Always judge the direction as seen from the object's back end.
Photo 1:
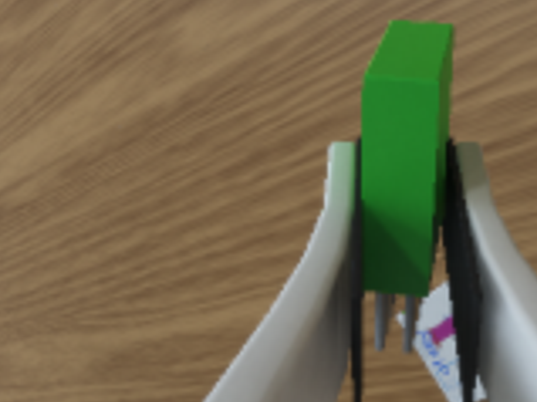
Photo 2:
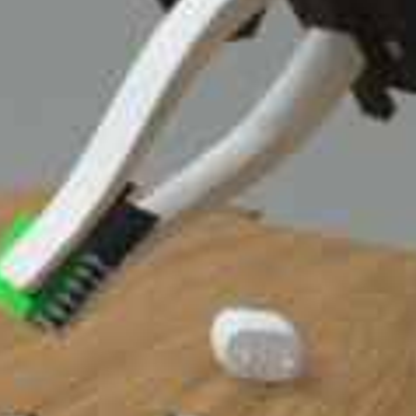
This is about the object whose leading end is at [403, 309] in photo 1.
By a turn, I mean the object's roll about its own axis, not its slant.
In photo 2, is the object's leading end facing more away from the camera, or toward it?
Toward

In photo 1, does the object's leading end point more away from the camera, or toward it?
Away

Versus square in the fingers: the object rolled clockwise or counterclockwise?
Clockwise
